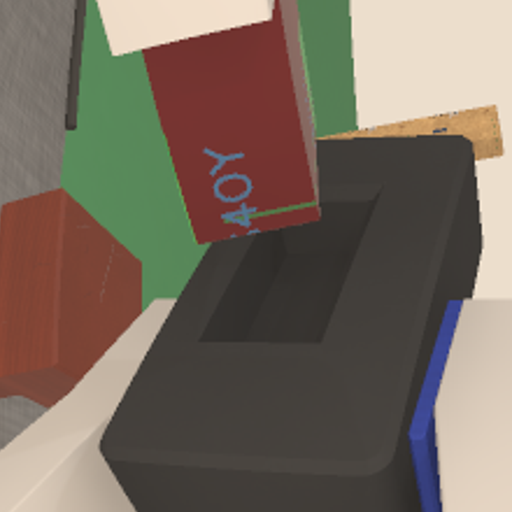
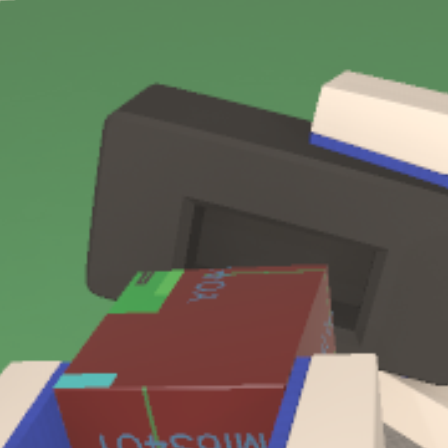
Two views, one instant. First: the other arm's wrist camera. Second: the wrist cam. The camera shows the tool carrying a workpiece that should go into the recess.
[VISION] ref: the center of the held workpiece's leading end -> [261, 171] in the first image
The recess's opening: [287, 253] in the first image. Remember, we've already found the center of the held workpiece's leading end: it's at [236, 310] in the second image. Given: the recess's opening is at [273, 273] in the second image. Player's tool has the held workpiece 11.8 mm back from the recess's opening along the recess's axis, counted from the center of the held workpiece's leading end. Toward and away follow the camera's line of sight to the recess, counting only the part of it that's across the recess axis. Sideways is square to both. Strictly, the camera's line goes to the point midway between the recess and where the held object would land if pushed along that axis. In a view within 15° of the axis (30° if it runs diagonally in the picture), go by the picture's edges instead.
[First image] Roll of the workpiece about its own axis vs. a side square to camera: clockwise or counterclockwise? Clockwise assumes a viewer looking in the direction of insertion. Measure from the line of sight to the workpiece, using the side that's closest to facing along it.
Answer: clockwise
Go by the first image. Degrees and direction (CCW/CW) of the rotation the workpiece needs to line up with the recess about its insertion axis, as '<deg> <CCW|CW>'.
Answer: 18 CW
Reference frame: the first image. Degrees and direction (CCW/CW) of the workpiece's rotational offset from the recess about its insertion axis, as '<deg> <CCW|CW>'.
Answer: 18 CCW
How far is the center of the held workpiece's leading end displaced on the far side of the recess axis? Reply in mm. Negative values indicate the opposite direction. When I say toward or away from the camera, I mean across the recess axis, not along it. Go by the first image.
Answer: 4.6
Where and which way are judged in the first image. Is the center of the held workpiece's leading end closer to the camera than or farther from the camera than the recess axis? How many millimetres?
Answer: 4.6 mm farther
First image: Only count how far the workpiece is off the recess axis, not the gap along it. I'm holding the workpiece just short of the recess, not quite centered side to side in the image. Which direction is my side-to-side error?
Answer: Leftward.
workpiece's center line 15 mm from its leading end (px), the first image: [240, 74]
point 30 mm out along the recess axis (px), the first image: [242, 62]
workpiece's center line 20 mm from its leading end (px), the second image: [207, 369]
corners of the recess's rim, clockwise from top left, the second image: [191, 208], [375, 256], [352, 336], [178, 290]
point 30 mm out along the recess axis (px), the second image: [236, 356]
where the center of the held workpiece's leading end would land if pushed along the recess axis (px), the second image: [251, 280]
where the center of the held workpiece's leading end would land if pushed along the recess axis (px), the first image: [279, 239]
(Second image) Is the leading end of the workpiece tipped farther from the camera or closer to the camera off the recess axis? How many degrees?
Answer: 1 deg farther
